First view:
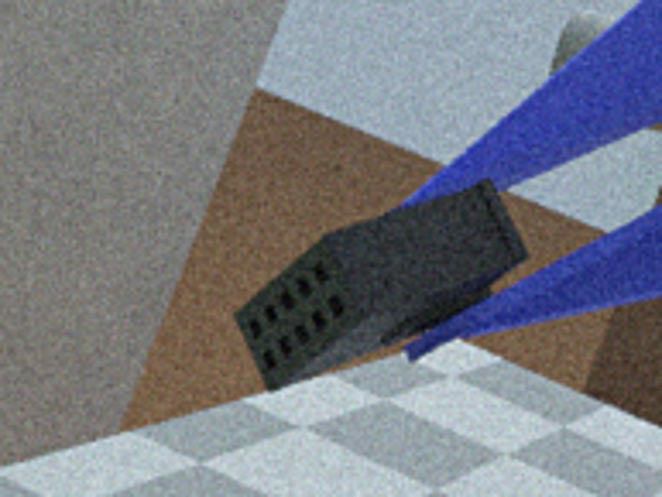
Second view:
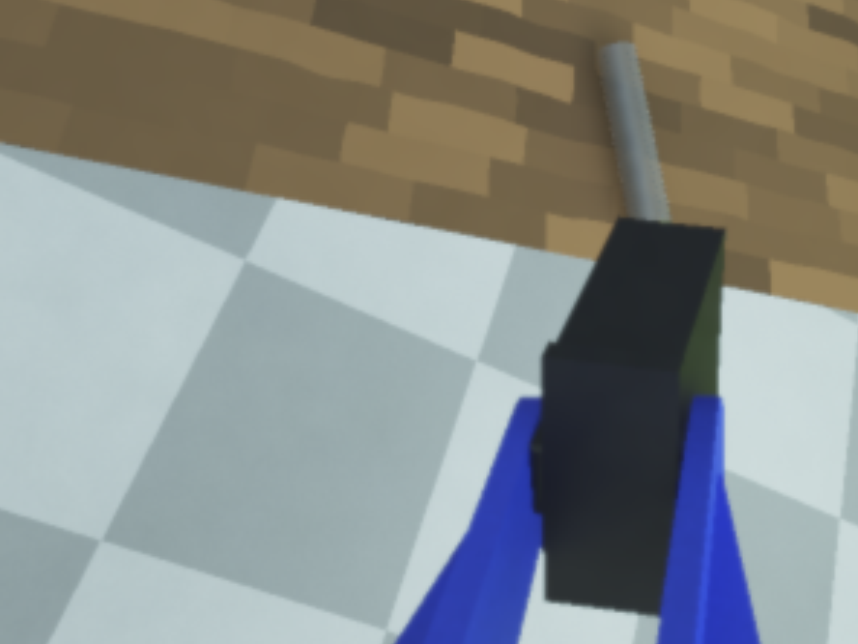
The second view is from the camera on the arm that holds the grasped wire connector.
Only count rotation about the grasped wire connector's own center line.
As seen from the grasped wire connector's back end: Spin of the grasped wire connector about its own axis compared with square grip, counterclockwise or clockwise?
clockwise
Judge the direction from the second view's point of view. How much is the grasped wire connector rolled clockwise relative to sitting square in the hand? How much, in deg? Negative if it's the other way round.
4
